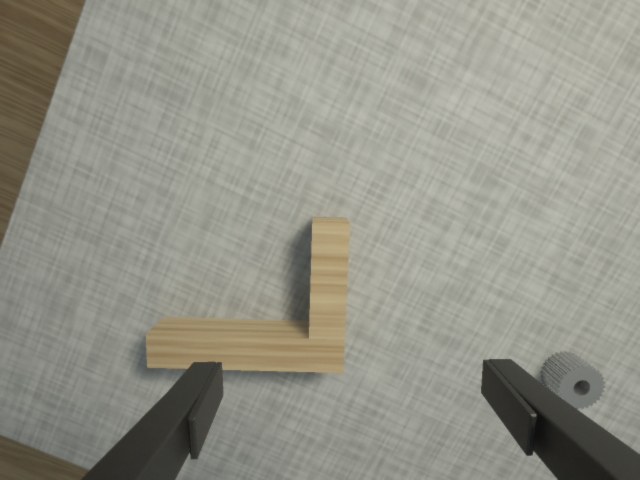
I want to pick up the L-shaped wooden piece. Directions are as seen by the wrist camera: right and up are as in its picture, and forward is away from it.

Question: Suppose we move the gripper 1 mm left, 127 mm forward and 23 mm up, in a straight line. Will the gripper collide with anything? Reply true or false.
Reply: false

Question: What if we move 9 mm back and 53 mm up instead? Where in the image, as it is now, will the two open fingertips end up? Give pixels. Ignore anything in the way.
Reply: (215, 199) and (494, 197)

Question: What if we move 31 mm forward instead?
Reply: (242, 350) and (448, 348)

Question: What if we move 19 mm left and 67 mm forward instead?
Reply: (215, 329) and (383, 328)

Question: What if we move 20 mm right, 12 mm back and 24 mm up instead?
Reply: (287, 305) and (571, 302)
